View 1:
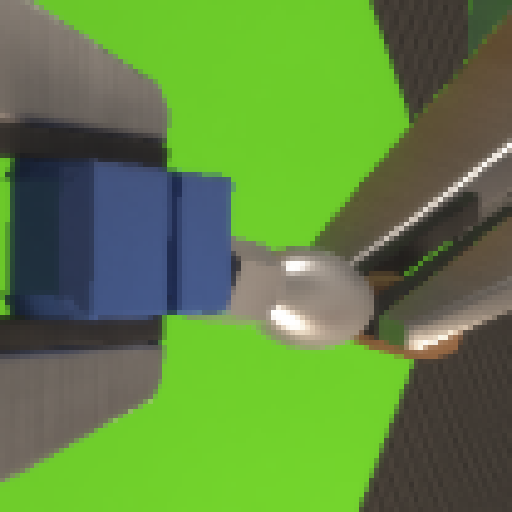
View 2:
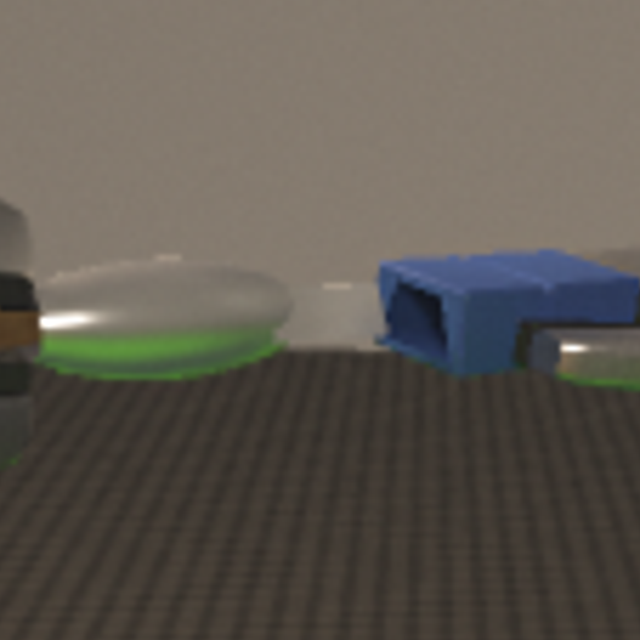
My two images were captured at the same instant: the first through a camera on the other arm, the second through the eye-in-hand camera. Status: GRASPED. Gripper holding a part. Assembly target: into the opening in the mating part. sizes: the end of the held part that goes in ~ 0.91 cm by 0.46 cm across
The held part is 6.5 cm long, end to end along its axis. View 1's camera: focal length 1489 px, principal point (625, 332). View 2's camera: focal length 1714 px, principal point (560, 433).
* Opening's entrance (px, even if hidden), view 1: (196, 243)
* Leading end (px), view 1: (215, 280)
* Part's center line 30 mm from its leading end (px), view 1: (348, 306)
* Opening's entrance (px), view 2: (416, 318)
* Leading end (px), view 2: (363, 308)
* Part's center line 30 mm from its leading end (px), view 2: (43, 325)
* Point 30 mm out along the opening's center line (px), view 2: (120, 345)
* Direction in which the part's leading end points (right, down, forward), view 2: [0.79, -0.09, 0.60]
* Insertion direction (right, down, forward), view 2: [0.72, -0.12, 0.68]
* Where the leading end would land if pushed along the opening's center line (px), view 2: (392, 306)
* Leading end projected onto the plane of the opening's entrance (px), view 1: (197, 280)
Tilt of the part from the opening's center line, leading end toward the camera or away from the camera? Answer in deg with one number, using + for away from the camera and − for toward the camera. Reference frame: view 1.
-0.2
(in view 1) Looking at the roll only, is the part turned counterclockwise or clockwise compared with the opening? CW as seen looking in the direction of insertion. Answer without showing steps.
Counterclockwise
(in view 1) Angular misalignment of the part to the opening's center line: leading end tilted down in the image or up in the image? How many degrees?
Up, 6.0°
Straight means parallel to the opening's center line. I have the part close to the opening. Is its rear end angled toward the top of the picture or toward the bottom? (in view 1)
Bottom
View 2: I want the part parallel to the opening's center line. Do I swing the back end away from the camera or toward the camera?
Toward
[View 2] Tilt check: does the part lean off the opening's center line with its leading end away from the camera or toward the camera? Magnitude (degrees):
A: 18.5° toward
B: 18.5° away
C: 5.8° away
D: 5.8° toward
D
